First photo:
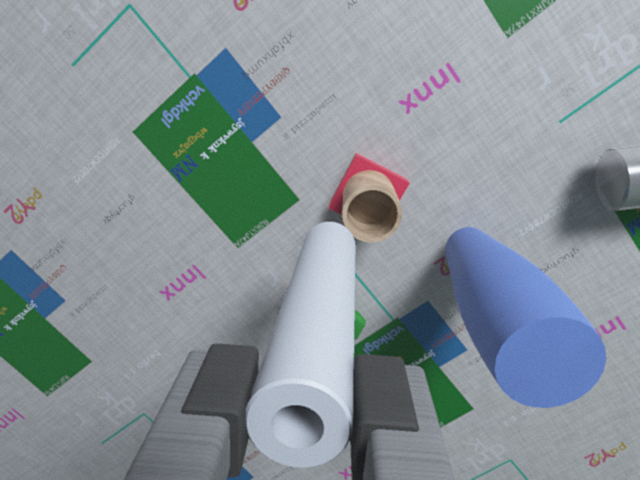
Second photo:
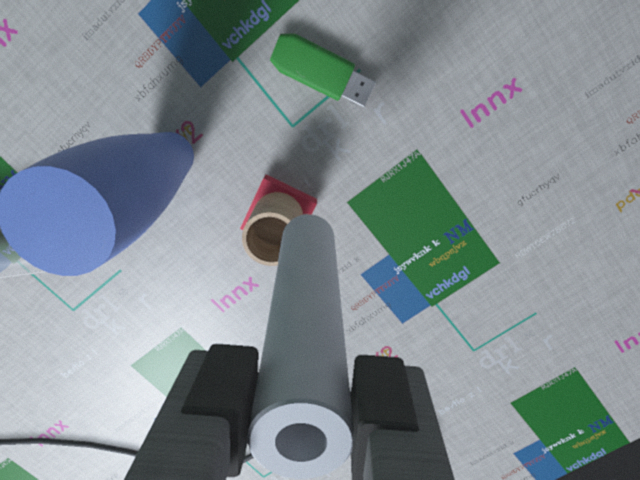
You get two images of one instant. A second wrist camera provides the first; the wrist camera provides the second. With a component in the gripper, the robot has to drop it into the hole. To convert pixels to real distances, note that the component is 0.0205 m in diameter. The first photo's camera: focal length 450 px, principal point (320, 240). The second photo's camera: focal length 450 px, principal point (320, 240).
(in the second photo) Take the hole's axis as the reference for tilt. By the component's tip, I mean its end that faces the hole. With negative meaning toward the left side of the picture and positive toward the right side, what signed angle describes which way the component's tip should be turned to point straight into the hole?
+2°
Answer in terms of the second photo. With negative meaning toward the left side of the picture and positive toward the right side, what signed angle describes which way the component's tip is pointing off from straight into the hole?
-2°
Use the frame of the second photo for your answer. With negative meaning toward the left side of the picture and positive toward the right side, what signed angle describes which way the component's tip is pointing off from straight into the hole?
-2°
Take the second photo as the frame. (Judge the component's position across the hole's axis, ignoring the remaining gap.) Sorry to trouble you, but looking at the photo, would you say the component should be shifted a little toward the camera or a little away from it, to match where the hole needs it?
away
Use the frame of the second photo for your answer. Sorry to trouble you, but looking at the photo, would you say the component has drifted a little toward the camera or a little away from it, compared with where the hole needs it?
toward
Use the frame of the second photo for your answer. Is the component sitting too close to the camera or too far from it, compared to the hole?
Too close
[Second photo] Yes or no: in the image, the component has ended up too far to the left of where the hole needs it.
No
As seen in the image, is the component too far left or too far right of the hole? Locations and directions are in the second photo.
Too far right
